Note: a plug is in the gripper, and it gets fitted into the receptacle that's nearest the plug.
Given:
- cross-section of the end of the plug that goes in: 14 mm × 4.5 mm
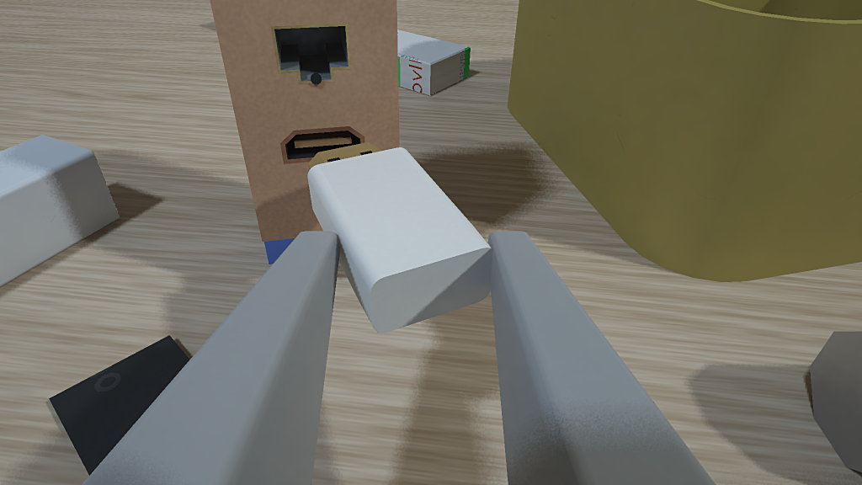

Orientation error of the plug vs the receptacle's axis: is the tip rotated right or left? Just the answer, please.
left

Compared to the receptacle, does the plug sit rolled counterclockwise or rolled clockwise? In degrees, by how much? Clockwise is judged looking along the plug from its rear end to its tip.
counterclockwise, 1°

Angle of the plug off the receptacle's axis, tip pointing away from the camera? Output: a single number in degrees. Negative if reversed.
-2

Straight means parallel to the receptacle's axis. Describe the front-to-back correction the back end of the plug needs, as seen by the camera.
Leaning toward the camera

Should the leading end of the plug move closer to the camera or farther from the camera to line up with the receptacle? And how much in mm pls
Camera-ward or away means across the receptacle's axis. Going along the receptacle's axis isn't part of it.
farther, 0.5 mm
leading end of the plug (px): [344, 157]
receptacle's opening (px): [323, 144]
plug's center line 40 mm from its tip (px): [434, 290]
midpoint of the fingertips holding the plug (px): [413, 242]
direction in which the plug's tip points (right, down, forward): [-0.41, -0.57, 0.71]
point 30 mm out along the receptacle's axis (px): [334, 231]
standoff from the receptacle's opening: 7.3 mm
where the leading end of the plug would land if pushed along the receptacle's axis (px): [341, 140]
